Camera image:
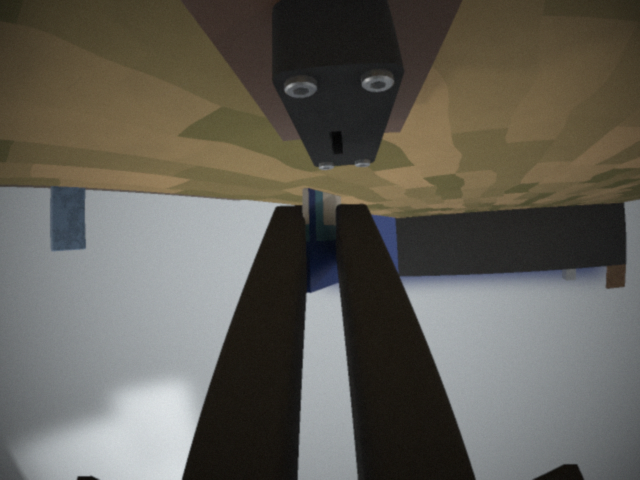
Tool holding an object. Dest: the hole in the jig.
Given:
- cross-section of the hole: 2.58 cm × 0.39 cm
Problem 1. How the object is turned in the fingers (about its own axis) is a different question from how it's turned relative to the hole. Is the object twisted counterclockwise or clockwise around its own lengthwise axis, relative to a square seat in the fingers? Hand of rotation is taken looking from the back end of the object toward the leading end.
counterclockwise
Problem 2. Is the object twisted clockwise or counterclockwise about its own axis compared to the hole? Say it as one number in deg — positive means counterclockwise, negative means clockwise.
23
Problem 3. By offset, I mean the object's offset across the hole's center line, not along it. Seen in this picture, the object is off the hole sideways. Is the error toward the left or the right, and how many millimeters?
Toward the left, 5.9 mm
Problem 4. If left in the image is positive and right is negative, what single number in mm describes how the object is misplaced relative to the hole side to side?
+5.9 mm
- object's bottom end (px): (323, 192)
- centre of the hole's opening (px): (337, 144)
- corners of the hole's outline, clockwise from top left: (329, 132), (341, 131), (343, 154), (333, 154)
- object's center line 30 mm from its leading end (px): (325, 280)
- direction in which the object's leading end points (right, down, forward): [-0.02, -1.00, -0.01]
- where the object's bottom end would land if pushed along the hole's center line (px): (320, 145)
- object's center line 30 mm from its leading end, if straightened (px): (329, 280)
